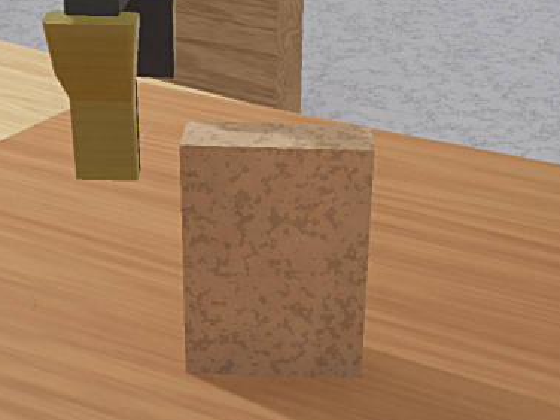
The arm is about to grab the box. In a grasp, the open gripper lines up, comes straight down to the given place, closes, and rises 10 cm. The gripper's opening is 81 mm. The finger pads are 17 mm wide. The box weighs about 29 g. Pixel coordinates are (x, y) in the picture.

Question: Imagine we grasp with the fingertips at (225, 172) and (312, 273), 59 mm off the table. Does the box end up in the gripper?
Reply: Yes.
